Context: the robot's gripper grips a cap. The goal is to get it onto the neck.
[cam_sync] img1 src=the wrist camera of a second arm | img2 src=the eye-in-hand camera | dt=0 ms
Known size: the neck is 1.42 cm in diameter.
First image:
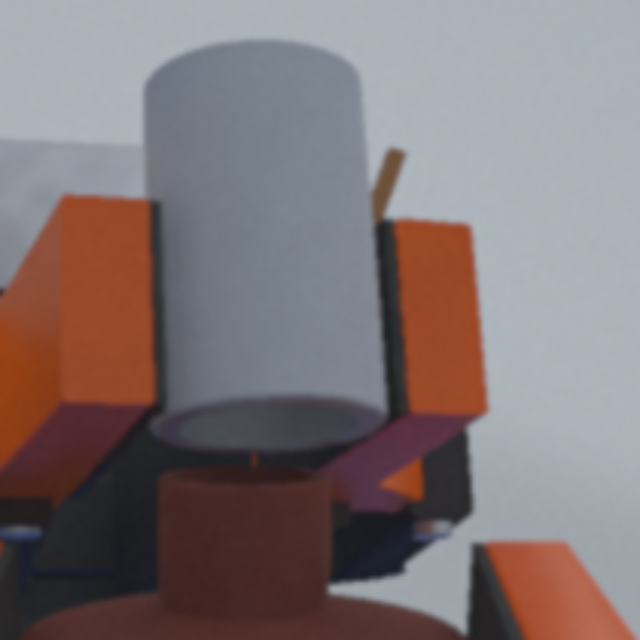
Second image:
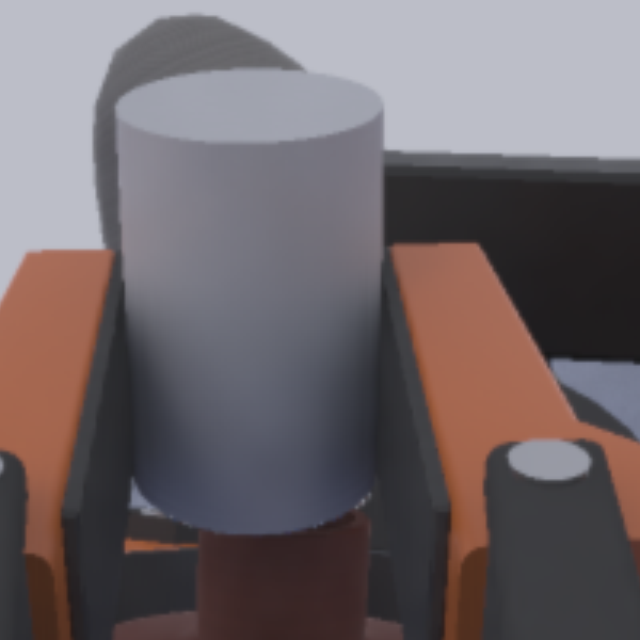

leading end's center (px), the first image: [269, 427]
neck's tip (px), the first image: [244, 475]
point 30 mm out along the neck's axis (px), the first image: [245, 109]
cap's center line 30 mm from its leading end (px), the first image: [253, 102]
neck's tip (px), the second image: [285, 514]
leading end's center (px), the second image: [255, 472]
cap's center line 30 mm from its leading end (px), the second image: [249, 117]
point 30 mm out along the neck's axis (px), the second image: [298, 151]
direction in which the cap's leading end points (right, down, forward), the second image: [0.02, 0.94, 0.33]
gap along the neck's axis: 4 mm
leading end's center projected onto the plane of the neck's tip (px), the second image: [253, 518]
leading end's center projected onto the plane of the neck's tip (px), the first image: [269, 472]
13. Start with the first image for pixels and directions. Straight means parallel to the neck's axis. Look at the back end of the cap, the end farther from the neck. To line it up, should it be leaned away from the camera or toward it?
Toward it
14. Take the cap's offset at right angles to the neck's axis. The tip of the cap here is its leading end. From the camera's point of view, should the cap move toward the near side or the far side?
Toward the near side.
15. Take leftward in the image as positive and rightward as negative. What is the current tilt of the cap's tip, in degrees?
-3°
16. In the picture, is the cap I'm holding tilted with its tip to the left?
No
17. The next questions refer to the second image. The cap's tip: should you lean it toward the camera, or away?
toward
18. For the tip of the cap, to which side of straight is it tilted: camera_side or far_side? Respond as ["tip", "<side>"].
["tip", "far_side"]
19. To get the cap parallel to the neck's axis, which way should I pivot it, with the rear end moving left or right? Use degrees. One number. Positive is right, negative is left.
+2
